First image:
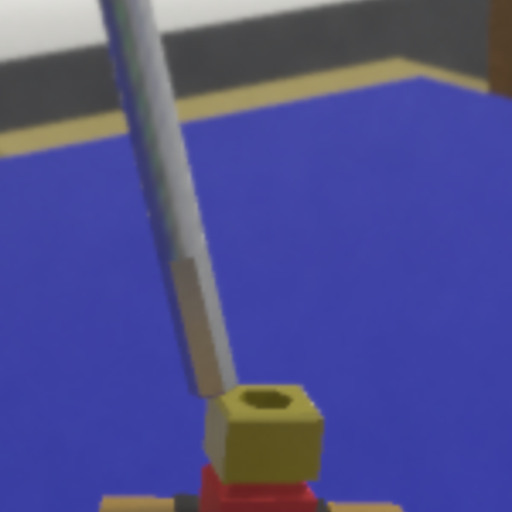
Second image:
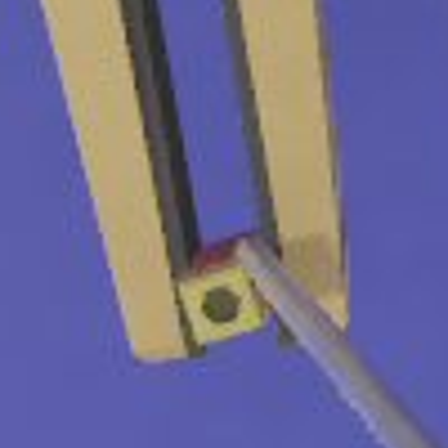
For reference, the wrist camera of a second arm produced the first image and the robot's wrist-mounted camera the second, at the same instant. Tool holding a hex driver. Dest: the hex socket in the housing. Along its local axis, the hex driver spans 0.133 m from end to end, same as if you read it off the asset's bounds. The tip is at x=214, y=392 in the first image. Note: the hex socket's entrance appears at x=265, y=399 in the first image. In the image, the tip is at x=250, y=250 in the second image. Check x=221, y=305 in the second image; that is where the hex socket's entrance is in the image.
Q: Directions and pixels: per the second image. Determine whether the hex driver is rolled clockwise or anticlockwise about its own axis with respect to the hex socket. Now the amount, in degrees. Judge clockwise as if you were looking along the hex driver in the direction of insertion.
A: Hard to tell from this view: somewhere between 31 deg clockwise and 0 deg. A closer look or another angle would help.
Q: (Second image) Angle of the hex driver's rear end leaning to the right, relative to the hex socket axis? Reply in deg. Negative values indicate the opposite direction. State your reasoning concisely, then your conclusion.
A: Tip at x=250, y=250
50 mm back along its center line: x=373, y=398
If it were straight, that would be at x=196, y=360
The difference has a component of 174.0 px to the right
At about 12.0 px/mm, that's 174.0 / 12.0 = 14.5 mm
Its rear end leans asin(14.5 / 50) = 17° that way, so its tip points to the left
Answer: 17
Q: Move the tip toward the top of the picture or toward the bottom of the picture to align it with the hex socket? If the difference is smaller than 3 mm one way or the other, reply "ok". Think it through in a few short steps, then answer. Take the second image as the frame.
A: Tip at x=250, y=250, hex socket at x=221, y=305
Gap along the axis ≈ 2.4 mm
Pushed straight in, it lands at x=252, y=246
Its miss has a component of 59.1 px toward the top of the picture
Scale that way ≈ 9.65 px/mm
Offset = 59.1 / 9.65 = 6.1 mm
Answer: down
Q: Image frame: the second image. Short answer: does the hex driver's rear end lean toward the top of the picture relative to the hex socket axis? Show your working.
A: Tip at x=250, y=250
50 mm back along its center line: x=373, y=398
If it were straight, that would be at x=196, y=360
The difference has a component of 44.2 px toward the bottom of the picture
At about 11.71 px/mm, that's 44.2 / 11.71 = 3.8 mm
Its rear end leans asin(3.8 / 50) = 4° that way, so its tip points toward the top of the picture
Answer: no
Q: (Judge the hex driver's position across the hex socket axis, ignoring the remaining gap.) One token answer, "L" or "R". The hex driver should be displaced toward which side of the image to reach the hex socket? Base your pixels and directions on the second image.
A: L
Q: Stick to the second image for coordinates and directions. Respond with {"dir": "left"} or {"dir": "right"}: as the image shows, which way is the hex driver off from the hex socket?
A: {"dir": "right"}
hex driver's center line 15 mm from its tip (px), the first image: x=166, y=184
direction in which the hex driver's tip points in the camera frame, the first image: [0.23, 0.93, 0.27]
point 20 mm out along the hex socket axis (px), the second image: x=199, y=347
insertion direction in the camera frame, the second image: [0.00, -0.29, 0.96]
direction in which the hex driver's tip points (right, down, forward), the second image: [-0.29, -0.35, 0.89]
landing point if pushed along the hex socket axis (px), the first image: x=212, y=424
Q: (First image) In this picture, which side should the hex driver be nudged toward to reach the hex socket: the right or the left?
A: It should be nudged toward the right.
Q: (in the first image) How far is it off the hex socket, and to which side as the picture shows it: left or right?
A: 3.7 mm to the left
